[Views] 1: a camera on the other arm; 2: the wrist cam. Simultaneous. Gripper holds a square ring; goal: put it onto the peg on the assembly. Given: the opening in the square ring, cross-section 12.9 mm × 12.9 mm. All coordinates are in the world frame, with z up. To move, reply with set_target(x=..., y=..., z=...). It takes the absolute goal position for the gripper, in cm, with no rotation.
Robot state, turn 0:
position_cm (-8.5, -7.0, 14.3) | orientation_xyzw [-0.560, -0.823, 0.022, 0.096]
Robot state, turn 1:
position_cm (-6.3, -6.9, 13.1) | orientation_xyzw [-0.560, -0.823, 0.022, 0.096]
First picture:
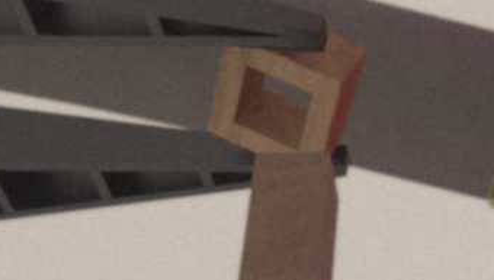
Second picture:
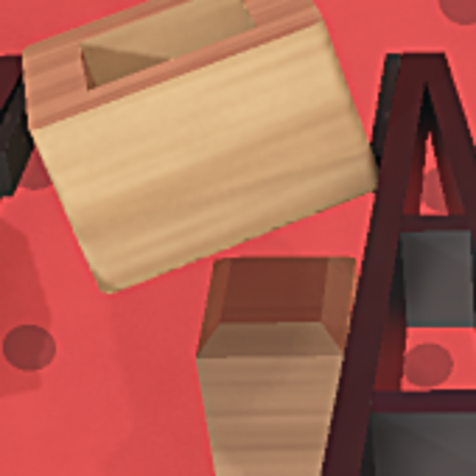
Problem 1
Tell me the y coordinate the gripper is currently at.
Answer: -6.9 cm

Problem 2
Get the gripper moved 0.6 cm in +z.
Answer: set_target(x=-6.3, y=-6.9, z=13.7)
